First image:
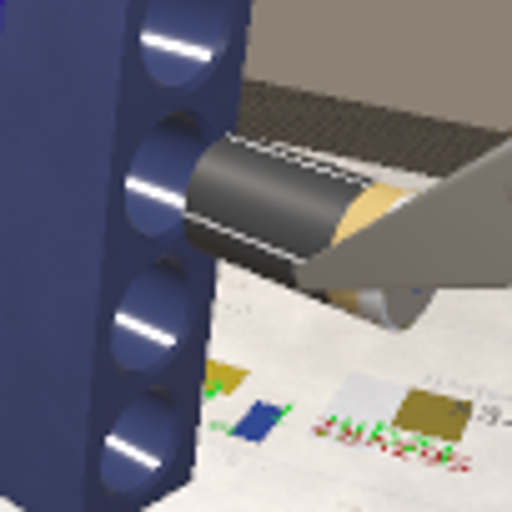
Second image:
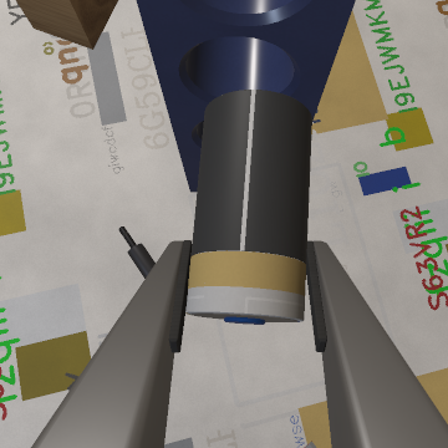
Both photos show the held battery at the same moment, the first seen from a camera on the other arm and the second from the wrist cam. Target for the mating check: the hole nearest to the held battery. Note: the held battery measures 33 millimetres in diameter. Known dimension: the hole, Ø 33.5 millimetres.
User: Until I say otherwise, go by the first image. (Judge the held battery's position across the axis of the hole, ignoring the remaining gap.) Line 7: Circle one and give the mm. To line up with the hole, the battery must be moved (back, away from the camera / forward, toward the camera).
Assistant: Forward, toward the camera, 6.4 mm
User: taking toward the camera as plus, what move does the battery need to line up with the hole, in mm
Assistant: +6.4 mm
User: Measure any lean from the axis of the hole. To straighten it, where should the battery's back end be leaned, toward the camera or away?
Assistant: It should be leaned away from the camera.
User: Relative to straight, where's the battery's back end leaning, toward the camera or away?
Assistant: It's leaning toward the camera.
